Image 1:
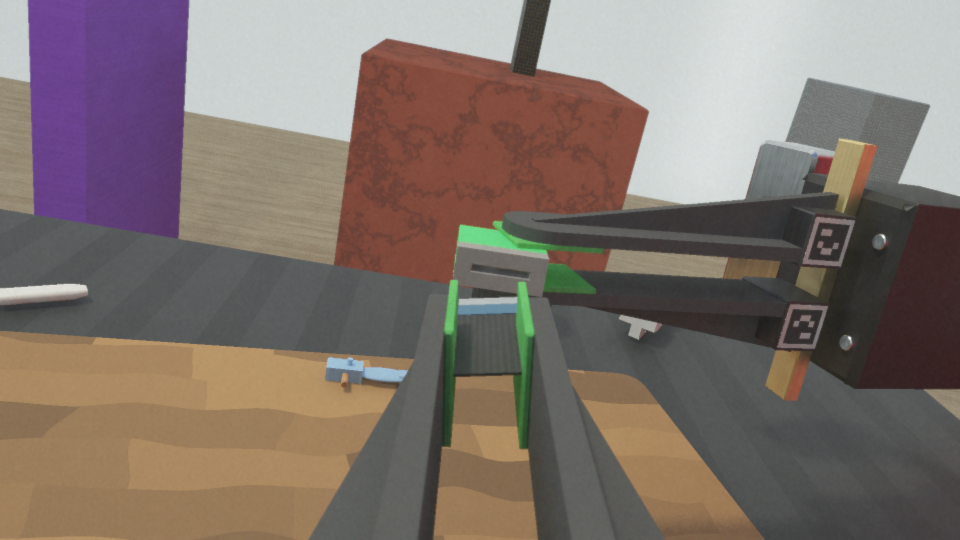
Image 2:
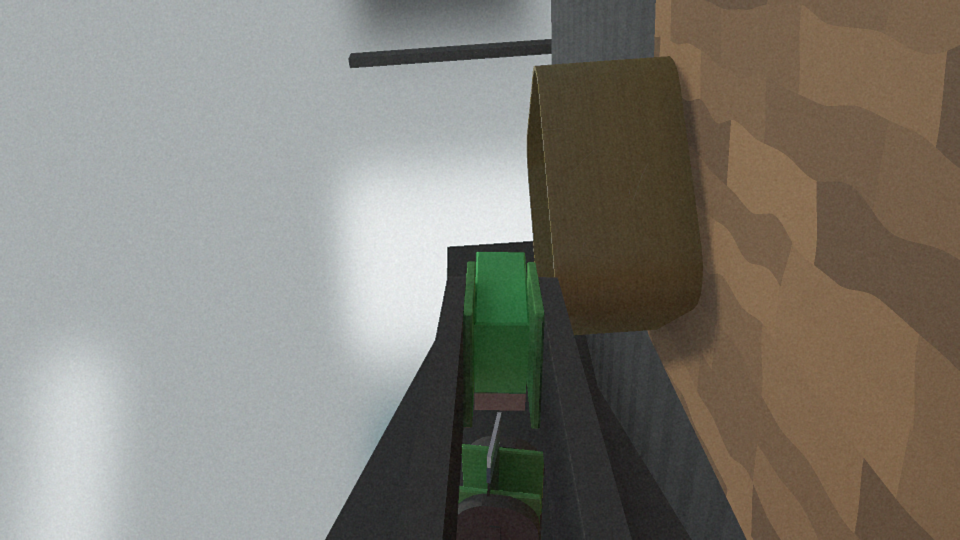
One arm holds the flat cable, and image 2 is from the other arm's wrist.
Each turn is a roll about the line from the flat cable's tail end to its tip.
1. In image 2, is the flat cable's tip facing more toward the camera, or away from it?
toward
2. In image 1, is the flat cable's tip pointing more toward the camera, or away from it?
away
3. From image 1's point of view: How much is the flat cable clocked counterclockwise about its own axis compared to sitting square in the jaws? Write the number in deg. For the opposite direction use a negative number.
+3.7
